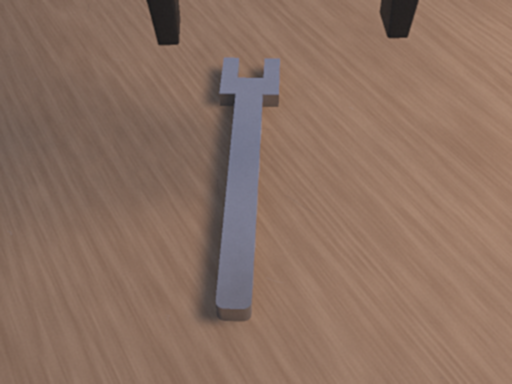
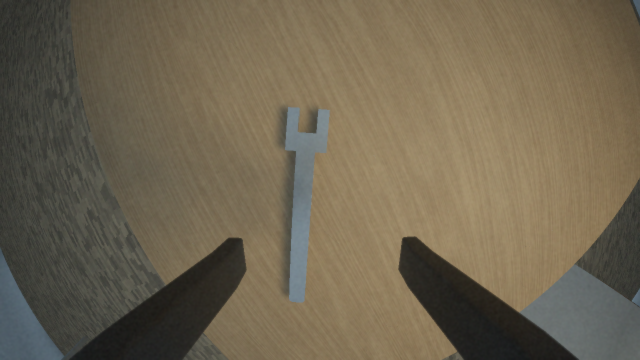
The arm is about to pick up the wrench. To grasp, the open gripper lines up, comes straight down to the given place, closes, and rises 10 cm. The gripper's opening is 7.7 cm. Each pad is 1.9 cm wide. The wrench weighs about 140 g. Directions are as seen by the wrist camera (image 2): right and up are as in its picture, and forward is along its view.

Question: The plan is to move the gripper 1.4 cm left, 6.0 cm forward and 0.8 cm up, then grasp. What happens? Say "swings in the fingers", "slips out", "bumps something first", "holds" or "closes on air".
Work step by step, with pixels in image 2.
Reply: Open fingertips: (249, 219) and (355, 219)
Their height above the table: 1.3 cm
Way in: clear.
Between the pads: nothing. They close 0.5 cm short of it.
Answer: closes on air

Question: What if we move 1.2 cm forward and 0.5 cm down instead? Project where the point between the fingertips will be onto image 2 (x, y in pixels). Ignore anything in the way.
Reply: (322, 259)

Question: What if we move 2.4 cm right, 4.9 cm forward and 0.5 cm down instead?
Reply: (356, 241)
